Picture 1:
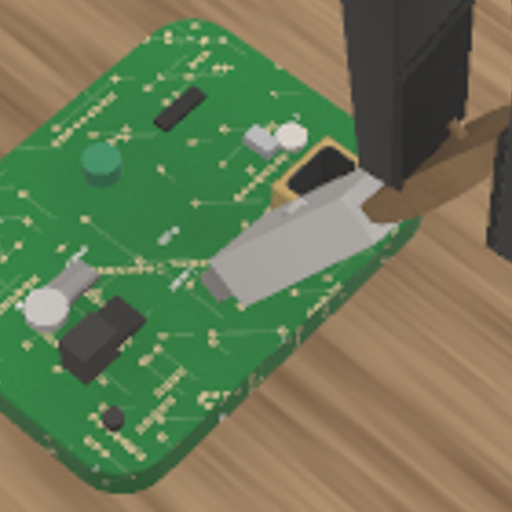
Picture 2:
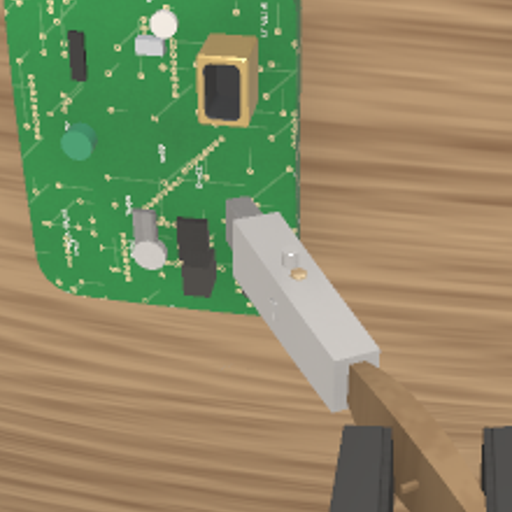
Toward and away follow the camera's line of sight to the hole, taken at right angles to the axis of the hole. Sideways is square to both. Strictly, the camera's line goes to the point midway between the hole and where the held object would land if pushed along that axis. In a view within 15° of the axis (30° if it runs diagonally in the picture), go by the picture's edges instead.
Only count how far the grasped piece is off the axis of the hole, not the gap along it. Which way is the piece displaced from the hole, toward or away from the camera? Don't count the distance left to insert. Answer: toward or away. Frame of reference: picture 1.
toward
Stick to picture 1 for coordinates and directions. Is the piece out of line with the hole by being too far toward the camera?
Yes
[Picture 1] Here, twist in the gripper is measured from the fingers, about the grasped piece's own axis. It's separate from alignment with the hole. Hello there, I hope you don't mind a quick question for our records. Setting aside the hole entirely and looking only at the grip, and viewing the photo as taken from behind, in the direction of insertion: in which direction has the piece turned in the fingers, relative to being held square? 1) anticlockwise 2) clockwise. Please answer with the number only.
2
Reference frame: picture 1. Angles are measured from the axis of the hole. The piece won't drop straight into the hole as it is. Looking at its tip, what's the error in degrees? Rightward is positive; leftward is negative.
-24°
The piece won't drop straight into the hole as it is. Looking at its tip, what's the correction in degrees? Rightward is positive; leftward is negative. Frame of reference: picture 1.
+24°
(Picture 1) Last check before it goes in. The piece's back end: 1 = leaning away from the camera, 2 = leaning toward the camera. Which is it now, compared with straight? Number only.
2
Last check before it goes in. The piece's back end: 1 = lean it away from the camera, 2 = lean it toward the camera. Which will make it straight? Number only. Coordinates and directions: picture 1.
1
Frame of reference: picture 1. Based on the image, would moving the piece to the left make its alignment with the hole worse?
Yes
